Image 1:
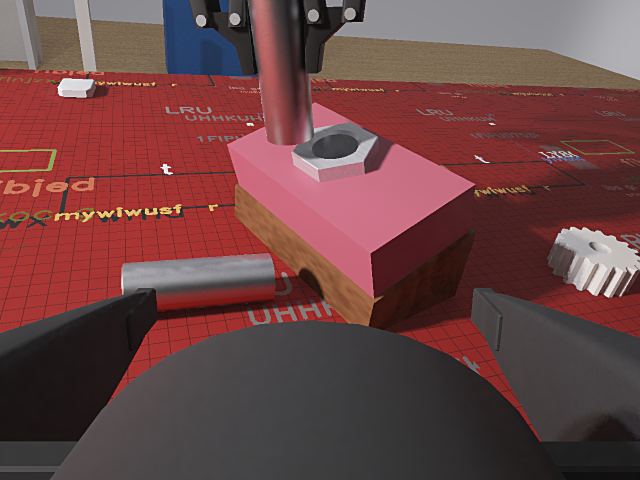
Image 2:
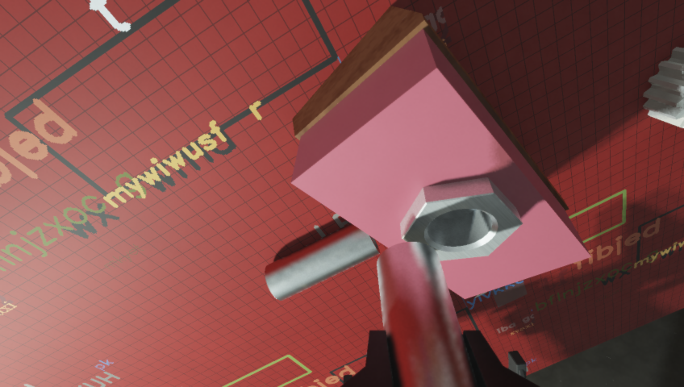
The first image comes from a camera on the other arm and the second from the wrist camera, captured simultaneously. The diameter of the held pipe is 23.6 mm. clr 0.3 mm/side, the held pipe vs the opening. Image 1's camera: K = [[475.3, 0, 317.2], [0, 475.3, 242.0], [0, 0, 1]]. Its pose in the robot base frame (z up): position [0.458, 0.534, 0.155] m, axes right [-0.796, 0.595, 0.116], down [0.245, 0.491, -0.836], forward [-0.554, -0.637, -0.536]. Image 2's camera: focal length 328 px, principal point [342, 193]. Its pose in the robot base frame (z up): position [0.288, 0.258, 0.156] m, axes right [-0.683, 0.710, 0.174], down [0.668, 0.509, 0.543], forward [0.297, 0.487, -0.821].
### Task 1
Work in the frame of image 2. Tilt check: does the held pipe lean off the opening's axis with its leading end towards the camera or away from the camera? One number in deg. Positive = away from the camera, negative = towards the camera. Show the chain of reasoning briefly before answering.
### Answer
If it were straight, the held pipe would be seen about 58° from end-on
It's seen about 51° from end-on
Its tail end leans 58 - 51 = 7° towards the camera, so its leading end points away from the camera
So: 7

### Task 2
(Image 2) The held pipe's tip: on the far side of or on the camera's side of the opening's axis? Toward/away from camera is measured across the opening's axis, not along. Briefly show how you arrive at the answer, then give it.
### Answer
Image 2: leading end at [407, 263], opening at [460, 232]
Image 1: leading end at [290, 135], opening at [334, 143]
Let g be the gap along the axis, d the offset away from image 2's camera, and s the offset to the right in image 2
s ≈ -21.4 mm
In image 2 it looks 7.7 mm out along the axis: 0.81 g + 0.58 d + 0.06 s = 7.7
In image 1 it looks 6.8 mm out along the axis: 0.85 g - 0.52 d + 0.06 s = 6.8
Solving: g = 10.2 mm, d = 1.2 mm
So: far side

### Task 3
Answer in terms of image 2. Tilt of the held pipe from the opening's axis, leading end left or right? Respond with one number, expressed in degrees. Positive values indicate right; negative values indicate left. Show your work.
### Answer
Leading end at [407, 263]
30 mm back along its center line: [422, 338]
If it were straight, that would be at [416, 344]
The difference has a component of 7.9 px right
At about 3.22 px/mm, that's 7.9 / 3.22 = 2.5 mm
Its tail end leans asin(2.5 / 30) = 5° that way, so its leading end points left
So: -5
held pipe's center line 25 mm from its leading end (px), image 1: [285, 84]
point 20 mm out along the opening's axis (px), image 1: [330, 108]
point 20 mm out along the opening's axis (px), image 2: [472, 278]
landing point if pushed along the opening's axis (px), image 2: [405, 241]
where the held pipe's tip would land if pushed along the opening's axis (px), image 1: [293, 153]

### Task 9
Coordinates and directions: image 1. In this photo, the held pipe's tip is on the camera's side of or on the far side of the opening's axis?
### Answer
camera's side

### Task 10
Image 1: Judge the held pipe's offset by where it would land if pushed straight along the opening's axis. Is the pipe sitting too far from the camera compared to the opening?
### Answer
No

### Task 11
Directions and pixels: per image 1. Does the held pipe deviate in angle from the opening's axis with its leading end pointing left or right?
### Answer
left

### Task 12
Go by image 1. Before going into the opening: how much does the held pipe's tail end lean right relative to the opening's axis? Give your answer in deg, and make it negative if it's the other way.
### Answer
4
